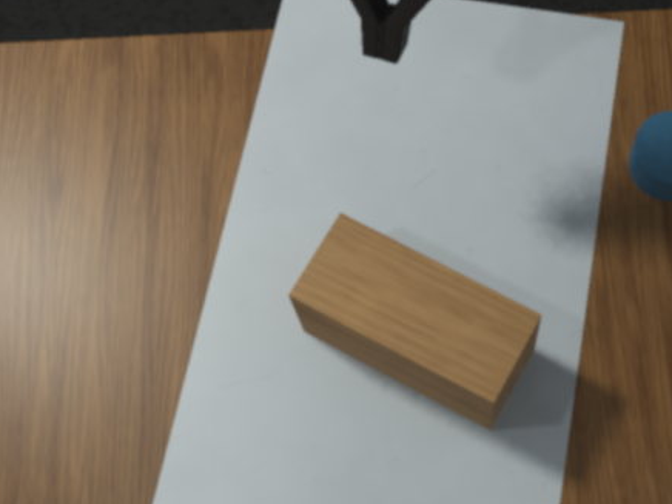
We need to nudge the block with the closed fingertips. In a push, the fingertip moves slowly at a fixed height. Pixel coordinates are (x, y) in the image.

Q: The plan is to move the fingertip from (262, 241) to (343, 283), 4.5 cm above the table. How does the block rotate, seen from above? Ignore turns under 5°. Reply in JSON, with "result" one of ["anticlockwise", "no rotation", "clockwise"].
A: {"result": "no rotation"}
